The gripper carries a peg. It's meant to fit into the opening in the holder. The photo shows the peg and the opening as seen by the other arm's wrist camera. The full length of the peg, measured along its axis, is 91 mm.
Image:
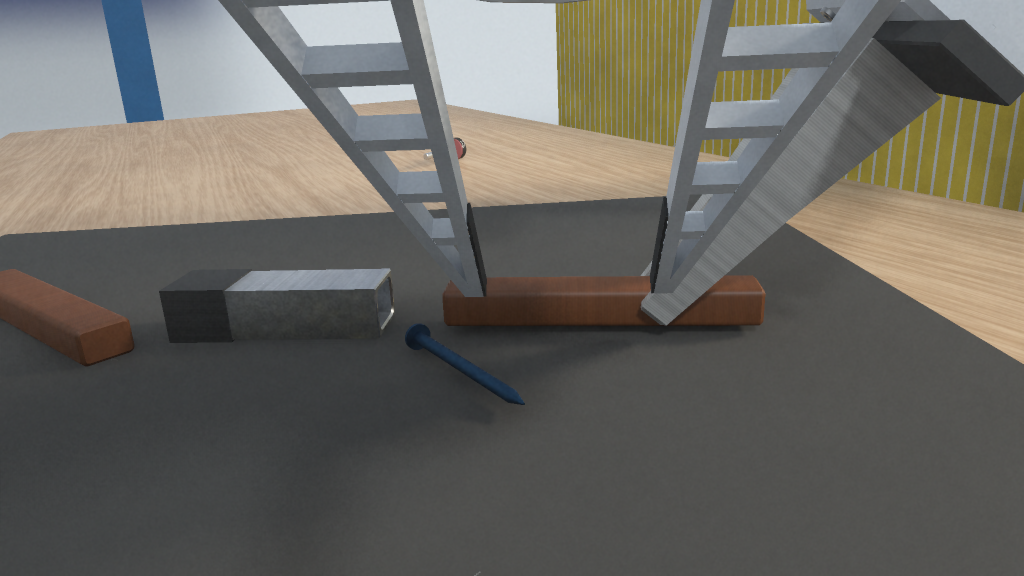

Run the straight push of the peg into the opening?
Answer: Yes. It's lined up and straight, so push it straight in.

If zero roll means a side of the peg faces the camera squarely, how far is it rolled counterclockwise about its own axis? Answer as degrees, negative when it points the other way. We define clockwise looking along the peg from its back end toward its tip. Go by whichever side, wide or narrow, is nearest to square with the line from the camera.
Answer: +20

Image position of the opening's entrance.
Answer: [385, 302]

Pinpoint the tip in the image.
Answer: [447, 301]

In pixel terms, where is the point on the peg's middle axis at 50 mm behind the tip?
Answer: [614, 300]

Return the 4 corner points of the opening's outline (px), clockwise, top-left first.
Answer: [390, 276], [393, 311], [381, 329], [377, 293]

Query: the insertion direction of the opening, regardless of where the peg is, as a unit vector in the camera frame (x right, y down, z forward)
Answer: [-0.99, 0.01, 0.10]

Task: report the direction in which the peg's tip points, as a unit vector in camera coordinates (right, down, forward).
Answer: [-0.99, 0.01, 0.10]

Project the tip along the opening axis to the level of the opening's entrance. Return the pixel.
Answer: [385, 302]
